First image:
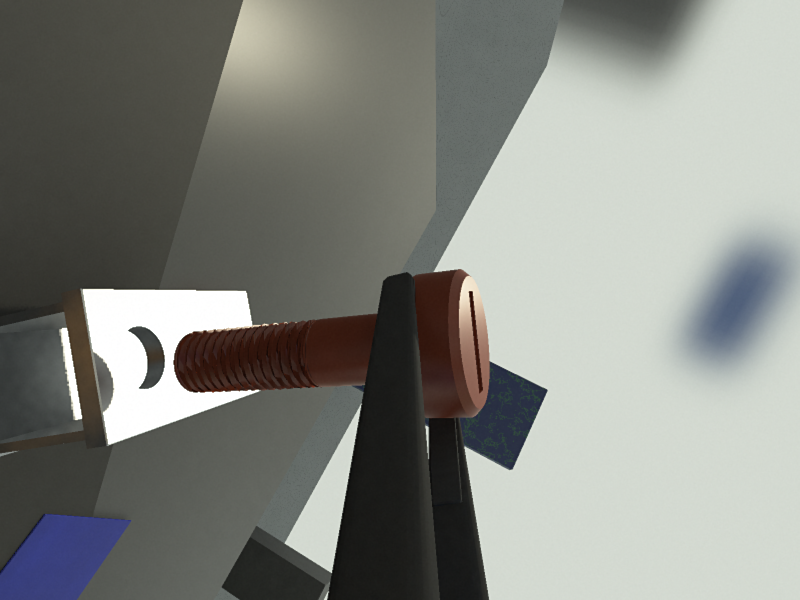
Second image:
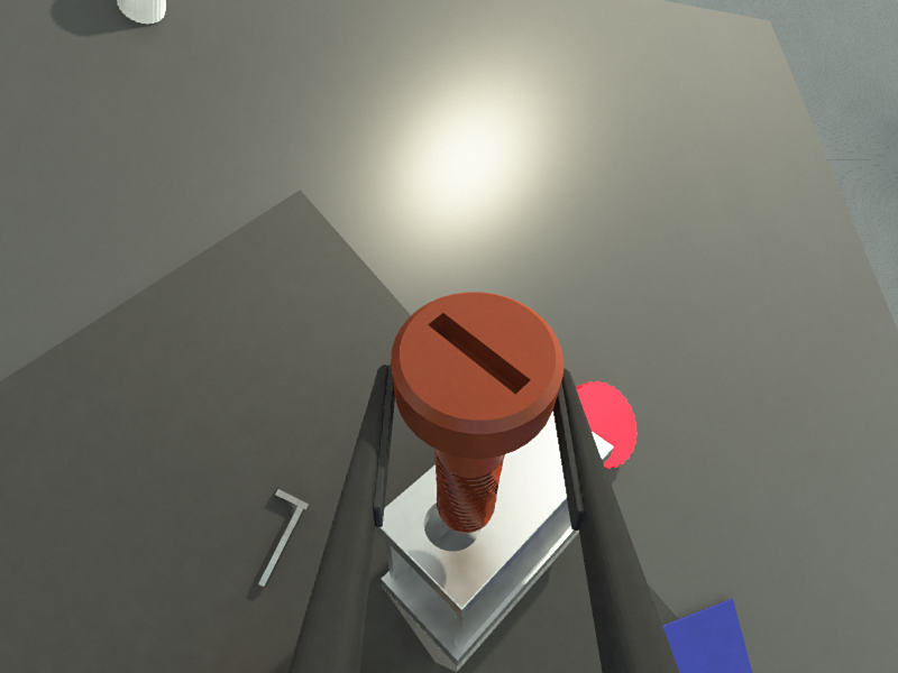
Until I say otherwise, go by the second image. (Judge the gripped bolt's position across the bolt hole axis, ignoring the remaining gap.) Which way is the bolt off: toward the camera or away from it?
Toward the camera, 2.0 mm.

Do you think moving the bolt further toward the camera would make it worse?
Yes

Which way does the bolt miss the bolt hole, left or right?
right

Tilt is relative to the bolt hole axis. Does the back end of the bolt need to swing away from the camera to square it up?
Yes

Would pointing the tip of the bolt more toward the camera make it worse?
No
